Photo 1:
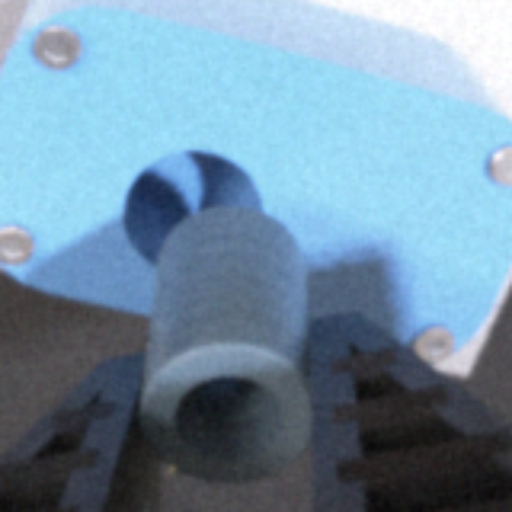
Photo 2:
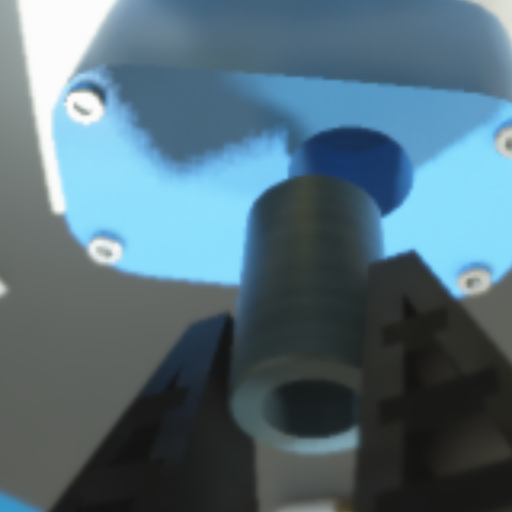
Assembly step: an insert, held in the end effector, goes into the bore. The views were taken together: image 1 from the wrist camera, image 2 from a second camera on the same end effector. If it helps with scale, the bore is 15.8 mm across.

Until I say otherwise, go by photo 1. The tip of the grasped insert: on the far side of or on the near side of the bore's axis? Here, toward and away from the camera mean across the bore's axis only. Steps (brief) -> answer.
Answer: Photo 1: tip at [231, 271], bore at [193, 215]
Photo 2: tip at [314, 229], bore at [350, 178]
Let g be the gap along the axis, d the offset away from photo 1's camera, and s the offset to the right in photo 1
s ≈ 3.7 mm
In photo 1 it looks 6.0 mm out along the axis: 0.45 g + 0.89 d - 0.03 s = 6.0
In photo 2 it looks 5.8 mm out along the axis: 0.63 g - 0.75 d + 0.19 s = 5.8
Solving: g = 10.2 mm, d = 1.7 mm
So: far side
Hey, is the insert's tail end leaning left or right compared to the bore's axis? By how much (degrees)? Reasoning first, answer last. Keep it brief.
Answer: Tip at [231, 271]
20 mm back along its center line: [229, 386]
If it were straight, that would be at [240, 381]
The difference has a component of 11.1 px left
At about 11.18 px/mm, that's 11.1 / 11.18 = 1.0 mm
Its tail end leans asin(1.0 / 20) = 3° that way, so its tip points right
So: left, 3°
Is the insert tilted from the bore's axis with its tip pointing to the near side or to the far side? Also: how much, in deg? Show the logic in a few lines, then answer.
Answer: If it were straight, the insert would be seen about 29° from end-on
It's seen about 31° from end-on
Its tail end leans 31 - 29 = 2° to the far side, so its tip points to the near side
So: near side, 2°
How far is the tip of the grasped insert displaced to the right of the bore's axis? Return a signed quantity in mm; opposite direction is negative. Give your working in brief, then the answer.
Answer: Tip at [231, 271], bore at [193, 215]
Gap along the axis ≈ 10.2 mm
Pushed straight in, it lands at [226, 227]
Its miss has a component of 32.9 px right
Scale that way ≈ 8.92 px/mm
Offset = 32.9 / 8.92 = 3.7 mm
So: 3.7
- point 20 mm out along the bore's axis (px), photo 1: [196, 308]
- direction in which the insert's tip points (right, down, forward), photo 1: [0.12, -0.51, 0.85]
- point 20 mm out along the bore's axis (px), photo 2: [348, 299]
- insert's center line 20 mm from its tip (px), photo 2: [313, 368]
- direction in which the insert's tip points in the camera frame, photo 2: [0.00, -0.59, 0.81]
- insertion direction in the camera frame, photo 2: [0.04, -0.61, 0.79]
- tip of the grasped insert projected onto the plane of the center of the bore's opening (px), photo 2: [318, 172]
